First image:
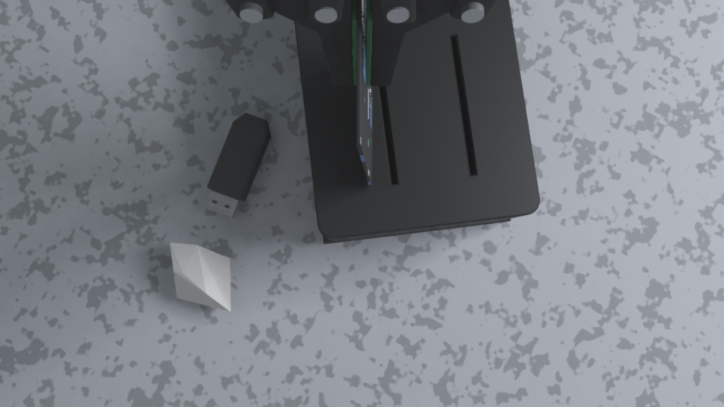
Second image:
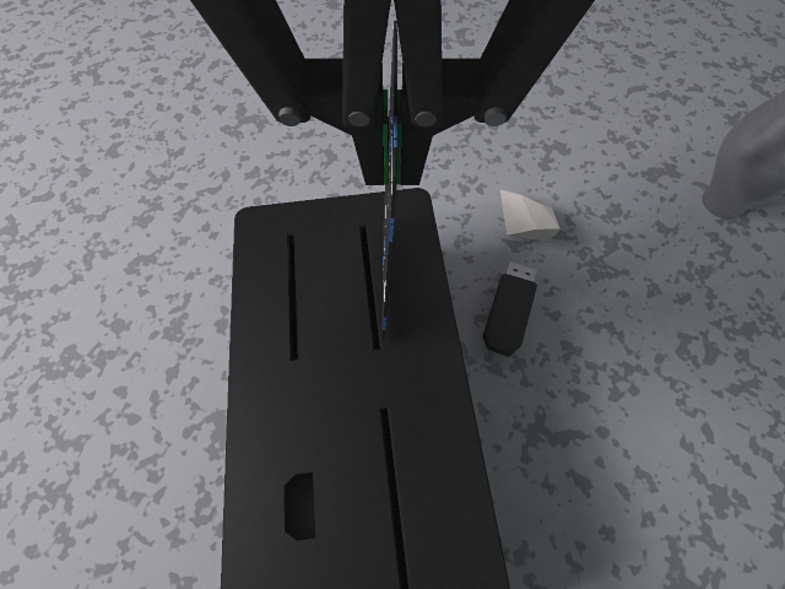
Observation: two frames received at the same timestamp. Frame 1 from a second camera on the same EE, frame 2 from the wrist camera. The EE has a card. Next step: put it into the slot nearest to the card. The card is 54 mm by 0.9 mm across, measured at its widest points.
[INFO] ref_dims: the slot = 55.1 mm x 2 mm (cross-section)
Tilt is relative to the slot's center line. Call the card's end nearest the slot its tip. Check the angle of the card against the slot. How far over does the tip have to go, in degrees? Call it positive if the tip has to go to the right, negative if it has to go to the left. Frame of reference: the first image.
-4°
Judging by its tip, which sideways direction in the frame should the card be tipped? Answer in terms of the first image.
Left
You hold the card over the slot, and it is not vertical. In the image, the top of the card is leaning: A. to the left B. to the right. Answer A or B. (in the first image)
A
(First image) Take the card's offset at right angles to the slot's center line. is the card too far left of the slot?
yes
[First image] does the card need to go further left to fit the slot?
no
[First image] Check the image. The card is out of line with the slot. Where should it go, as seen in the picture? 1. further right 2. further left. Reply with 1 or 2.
1
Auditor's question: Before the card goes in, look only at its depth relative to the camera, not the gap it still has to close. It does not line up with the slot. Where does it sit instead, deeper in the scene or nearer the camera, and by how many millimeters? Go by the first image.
Nearer the camera, 2.9 mm
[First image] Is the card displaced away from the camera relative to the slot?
No
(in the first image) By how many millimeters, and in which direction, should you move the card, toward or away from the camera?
2.9 mm away from the camera
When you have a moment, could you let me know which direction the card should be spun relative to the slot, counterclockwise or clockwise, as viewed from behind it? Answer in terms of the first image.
Counterclockwise
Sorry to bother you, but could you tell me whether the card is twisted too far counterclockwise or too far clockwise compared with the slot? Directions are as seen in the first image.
Clockwise
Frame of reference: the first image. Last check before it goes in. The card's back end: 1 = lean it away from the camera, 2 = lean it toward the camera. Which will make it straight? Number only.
1
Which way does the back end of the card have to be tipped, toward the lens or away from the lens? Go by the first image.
Away from the lens
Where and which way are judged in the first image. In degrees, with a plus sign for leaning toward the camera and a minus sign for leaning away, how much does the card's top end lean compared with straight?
+2°
